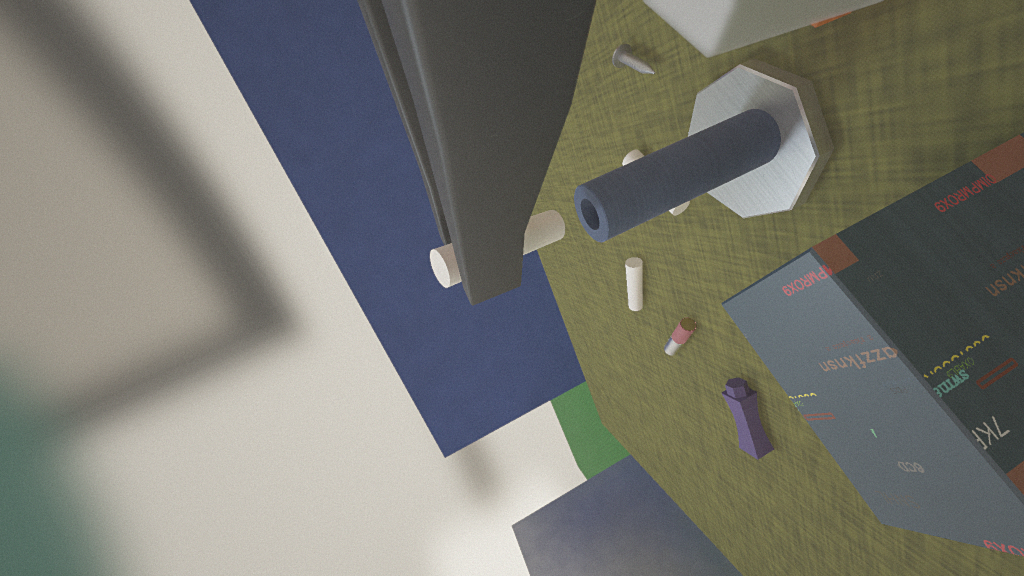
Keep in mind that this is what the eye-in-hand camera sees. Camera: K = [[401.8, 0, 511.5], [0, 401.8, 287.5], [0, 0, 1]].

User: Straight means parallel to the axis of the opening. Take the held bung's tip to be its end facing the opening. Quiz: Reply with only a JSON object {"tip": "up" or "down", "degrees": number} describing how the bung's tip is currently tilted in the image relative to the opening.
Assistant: {"tip": "down", "degrees": 3}
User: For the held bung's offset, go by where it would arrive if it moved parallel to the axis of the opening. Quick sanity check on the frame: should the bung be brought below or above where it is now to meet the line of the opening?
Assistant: Below
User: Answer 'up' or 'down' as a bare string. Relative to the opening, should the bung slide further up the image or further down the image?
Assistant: down
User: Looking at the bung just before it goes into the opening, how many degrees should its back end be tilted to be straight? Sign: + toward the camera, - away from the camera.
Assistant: -18°
